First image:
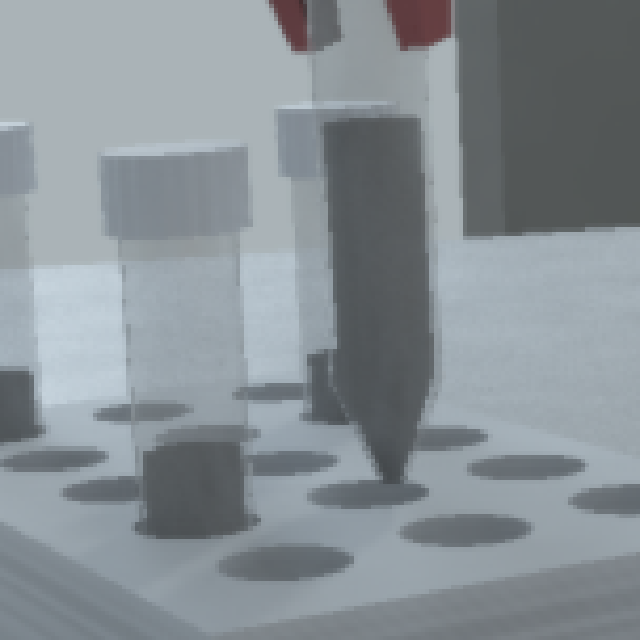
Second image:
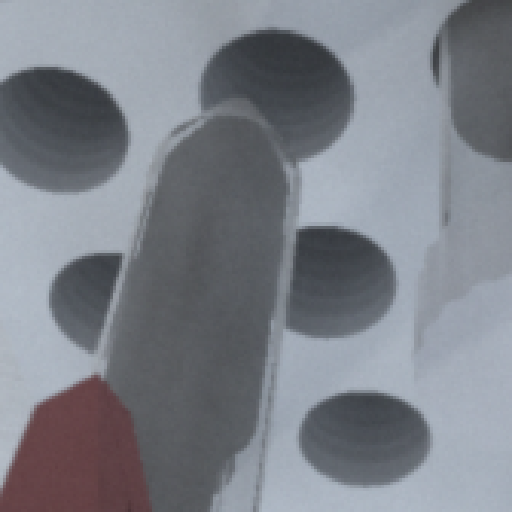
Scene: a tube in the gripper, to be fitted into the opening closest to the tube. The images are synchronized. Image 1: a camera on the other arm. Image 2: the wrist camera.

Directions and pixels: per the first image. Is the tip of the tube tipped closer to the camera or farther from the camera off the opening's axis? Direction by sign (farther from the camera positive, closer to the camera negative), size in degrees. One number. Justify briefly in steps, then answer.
If it were straight, the tube would be seen about 77° from end-on
It's seen about 76° from end-on
Its back end leans 77 - 76 = 1° closer to the camera, so its tip points farther from the camera
So: 1

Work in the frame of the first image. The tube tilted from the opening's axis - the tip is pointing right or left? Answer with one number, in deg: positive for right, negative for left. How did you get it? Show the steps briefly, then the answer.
Tip at (392, 480)
50 mm back along its center line: (370, 88)
If it were straight, that would be at (373, 87)
The difference has a component of 3.9 px left
At about 8.1 px/mm, that's 3.9 / 8.1 = 0.5 mm
Its back end leans asin(0.5 / 50) = 1° that way, so its tip points right
So: 1

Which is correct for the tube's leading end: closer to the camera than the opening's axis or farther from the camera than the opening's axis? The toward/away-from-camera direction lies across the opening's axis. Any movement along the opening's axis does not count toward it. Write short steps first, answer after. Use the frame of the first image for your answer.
The first image: tip at (392, 480), opening at (367, 494)
The second image: tip at (238, 112), opening at (276, 98)
Let g be the gap along the axis, d the offset away from the first image's camera, and s the offset to the right in the first image
s ≈ 3.3 mm
In the first image it looks 1.6 mm out along the axis: 0.97 g + 0.23 d = 1.6
In the second image it looks 2.1 mm out along the axis: 0.52 g + 0.85 d - 0.1 s = 2.1
Solving: g = 1.1 mm, d = 2.2 mm
So: farther

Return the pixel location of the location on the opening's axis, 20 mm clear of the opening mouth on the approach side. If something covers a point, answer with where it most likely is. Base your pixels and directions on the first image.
(359, 339)

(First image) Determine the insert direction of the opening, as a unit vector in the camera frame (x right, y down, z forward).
[0.06, 0.98, 0.20]

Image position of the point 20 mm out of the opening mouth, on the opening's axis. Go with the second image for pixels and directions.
(256, 210)

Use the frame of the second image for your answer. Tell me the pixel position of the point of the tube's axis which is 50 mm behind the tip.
(170, 447)

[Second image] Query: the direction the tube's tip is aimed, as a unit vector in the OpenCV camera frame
[0.19, -0.40, 0.90]

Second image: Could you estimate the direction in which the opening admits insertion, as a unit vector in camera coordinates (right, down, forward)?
[0.20, -0.43, 0.88]

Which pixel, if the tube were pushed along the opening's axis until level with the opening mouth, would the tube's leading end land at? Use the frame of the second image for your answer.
(239, 106)

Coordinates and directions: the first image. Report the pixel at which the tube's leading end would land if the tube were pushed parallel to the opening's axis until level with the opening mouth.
(392, 489)
